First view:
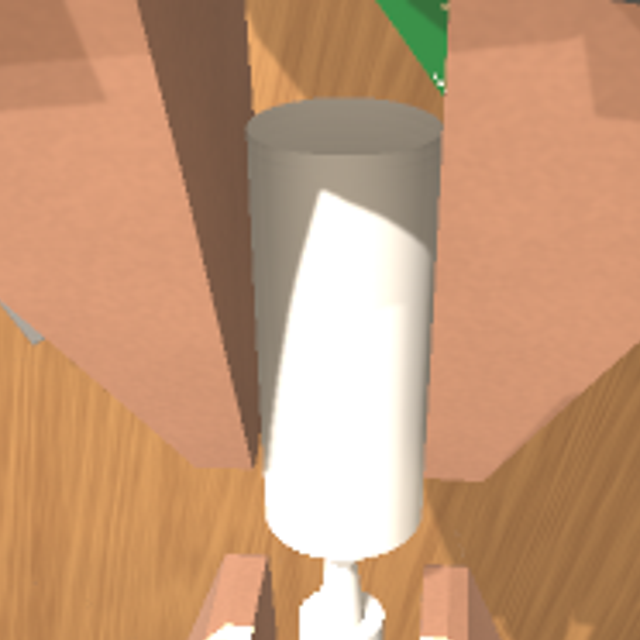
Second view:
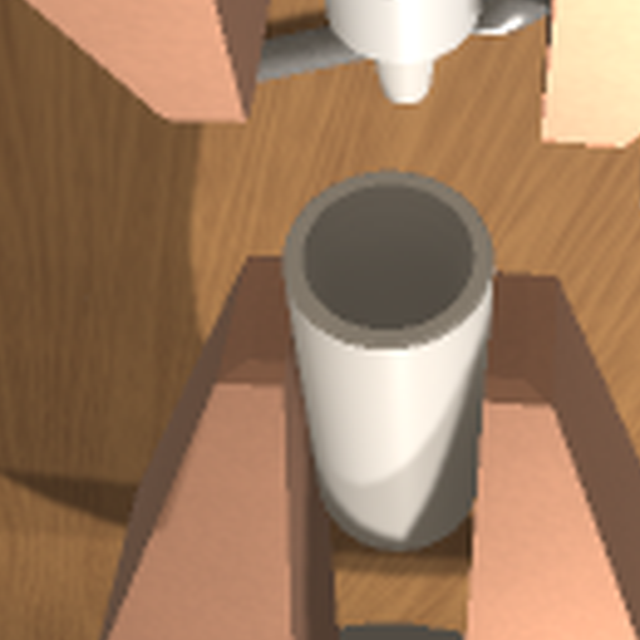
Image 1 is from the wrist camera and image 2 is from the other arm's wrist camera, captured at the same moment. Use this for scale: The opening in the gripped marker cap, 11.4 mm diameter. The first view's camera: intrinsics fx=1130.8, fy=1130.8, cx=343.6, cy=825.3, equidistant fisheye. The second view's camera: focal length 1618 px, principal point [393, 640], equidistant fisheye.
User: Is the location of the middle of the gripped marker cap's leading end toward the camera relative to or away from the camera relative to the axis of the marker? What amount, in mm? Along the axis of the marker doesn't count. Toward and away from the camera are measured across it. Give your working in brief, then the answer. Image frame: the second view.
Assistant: The second view: leading end at [388, 255], marker at [405, 85]
The first view: leading end at [344, 512], marker at [341, 557]
Let g be the gap along the axis, d the offset away from the second view's camera, and s the offset to the right in the second view
s ≈ -1.6 mm
In the second view it looks 11.3 mm out along the axis: 0.6 g - 0.8 d - 0.01 s = 11.3
In the first view it looks 4.1 mm out along the axis: 0.76 g + 0.63 d + 0.14 s = 4.1
Solving: g = 10.7 mm, d = -6.1 mm
Final answer: 6.1 mm toward
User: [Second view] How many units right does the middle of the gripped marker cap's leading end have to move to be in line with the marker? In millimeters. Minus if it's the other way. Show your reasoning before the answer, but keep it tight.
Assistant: Leading end at [388, 255], marker at [405, 85]
Gap along the axis ≈ 10.7 mm
Pushed straight on, it lands at [383, 164]
Its miss has a component of 25.6 px left
Scale that way ≈ 16.35 px/mm
Offset = 25.6 / 16.35 = 1.6 mm
Final answer: 1.6
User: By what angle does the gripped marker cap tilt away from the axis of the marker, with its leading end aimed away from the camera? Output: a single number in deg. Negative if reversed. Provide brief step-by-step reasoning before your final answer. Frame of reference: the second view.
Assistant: Leading end at [388, 255]
30 mm back along its center line: [397, 442]
If it were straight, that would be at [397, 442]
The difference has a component of 0.0 px away from the camera
At about 10.94 px/mm, that's 0.0 / 10.94 = 0.0 mm
Its back end leans asin(0.0 / 30) = 0° that way
Final answer: 0
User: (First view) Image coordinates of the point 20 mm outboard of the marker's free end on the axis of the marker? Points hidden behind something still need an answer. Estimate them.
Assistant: [341, 390]
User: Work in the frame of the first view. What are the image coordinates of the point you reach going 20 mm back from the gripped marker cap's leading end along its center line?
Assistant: [344, 319]
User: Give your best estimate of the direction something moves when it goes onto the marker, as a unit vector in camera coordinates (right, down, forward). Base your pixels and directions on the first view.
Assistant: [0.00, 0.59, 0.81]
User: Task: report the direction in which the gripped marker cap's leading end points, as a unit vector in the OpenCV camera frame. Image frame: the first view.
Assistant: [0.00, 0.59, 0.81]
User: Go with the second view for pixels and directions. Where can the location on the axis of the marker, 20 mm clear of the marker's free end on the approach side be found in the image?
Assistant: [410, 250]
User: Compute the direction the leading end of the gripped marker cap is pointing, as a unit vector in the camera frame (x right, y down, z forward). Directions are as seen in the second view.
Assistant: [-0.02, -0.30, -0.95]
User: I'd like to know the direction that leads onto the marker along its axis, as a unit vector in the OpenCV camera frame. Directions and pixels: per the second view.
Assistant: [-0.02, -0.30, -0.95]
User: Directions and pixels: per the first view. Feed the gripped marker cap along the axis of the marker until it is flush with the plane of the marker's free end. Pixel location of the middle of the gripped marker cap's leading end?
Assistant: [343, 598]
